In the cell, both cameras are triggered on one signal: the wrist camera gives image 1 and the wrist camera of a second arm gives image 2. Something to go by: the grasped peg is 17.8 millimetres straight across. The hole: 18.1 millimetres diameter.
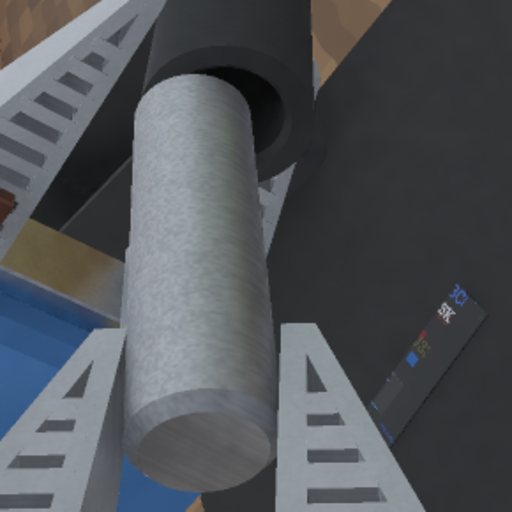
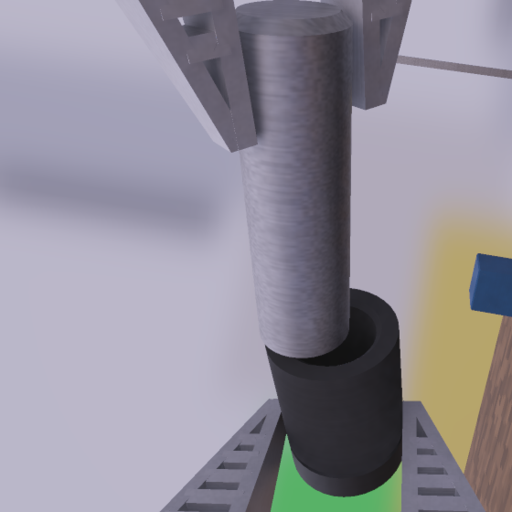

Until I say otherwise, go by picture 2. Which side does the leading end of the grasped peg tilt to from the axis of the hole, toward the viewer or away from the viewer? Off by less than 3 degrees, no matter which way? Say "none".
none
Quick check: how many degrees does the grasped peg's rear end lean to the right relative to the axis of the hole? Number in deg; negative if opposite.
6
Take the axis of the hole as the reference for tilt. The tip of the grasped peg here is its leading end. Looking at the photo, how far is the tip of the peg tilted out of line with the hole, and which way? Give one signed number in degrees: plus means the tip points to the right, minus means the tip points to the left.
-6°
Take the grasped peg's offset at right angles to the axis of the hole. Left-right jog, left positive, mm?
-5 mm
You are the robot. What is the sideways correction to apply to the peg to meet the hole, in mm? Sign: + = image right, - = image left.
+5 mm
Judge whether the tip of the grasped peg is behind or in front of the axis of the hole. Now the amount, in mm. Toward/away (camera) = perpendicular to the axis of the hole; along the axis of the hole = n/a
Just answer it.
0 mm
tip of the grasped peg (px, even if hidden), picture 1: (192, 114)
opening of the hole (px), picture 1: (226, 119)
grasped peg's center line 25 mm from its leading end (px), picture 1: (196, 228)
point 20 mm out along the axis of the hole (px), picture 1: (219, 204)
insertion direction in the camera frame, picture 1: [0.03, -0.56, 0.83]
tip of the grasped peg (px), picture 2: (305, 332)
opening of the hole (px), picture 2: (331, 329)
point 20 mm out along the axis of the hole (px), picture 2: (320, 248)
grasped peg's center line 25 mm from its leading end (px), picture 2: (299, 225)
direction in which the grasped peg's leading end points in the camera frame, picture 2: [-0.03, 0.82, 0.57]
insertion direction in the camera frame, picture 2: [0.07, 0.81, 0.59]
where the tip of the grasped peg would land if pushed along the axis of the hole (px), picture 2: (305, 335)
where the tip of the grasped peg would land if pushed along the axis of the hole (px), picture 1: (193, 111)
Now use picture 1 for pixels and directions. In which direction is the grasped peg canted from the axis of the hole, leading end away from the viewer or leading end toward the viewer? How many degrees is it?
1 degree toward
